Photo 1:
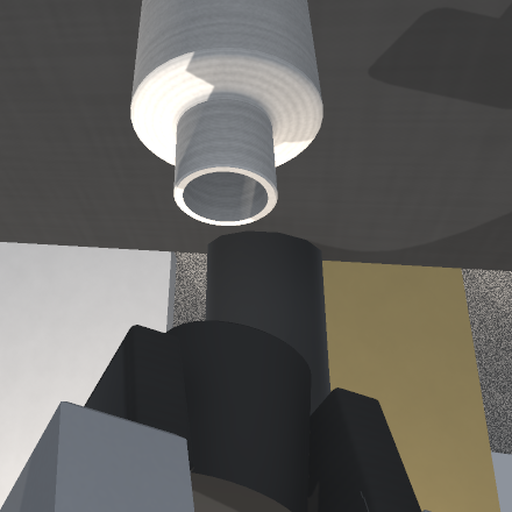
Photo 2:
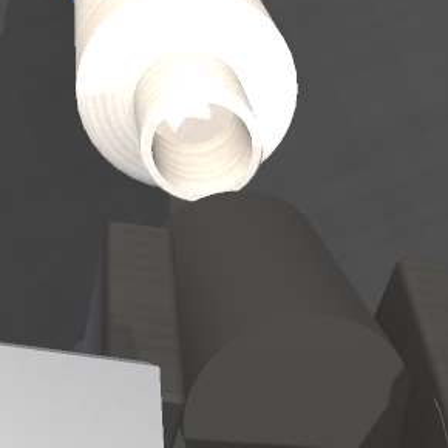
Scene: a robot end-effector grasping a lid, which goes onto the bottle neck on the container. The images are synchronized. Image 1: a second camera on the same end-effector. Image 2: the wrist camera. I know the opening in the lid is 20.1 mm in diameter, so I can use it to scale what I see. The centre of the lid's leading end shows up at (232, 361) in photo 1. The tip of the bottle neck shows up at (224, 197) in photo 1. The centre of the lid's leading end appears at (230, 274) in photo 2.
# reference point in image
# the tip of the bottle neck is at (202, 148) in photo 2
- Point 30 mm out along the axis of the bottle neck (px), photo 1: (227, 347)
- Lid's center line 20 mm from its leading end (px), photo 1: (217, 492)
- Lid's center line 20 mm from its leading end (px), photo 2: (289, 396)
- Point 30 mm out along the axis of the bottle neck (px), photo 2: (234, 264)
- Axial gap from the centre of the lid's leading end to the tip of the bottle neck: 32.1 mm
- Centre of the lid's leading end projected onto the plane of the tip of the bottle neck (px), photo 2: (196, 148)
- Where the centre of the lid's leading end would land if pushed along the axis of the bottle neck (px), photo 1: (229, 198)

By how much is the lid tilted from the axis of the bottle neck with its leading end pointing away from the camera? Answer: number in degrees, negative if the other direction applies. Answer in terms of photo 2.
-3

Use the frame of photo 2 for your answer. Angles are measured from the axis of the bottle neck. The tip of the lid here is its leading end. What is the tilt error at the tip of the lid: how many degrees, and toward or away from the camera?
3° toward the camera

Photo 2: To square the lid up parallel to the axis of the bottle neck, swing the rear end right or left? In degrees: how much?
Left, 7°

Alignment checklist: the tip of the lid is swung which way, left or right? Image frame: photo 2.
left

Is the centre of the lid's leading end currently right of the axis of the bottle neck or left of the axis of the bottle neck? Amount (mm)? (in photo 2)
Left, 0.8 mm

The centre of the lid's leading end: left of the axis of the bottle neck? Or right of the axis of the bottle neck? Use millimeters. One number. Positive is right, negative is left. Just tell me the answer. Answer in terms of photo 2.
-0.8

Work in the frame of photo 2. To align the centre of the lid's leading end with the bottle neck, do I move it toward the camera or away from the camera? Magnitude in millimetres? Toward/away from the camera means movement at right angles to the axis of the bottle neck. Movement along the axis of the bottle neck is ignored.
Away, 0.2 mm

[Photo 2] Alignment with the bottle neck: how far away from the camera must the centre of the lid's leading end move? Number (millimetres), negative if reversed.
0.2

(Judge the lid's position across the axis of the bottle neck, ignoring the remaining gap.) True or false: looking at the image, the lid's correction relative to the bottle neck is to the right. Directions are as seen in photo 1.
False

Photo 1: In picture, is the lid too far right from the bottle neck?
Yes
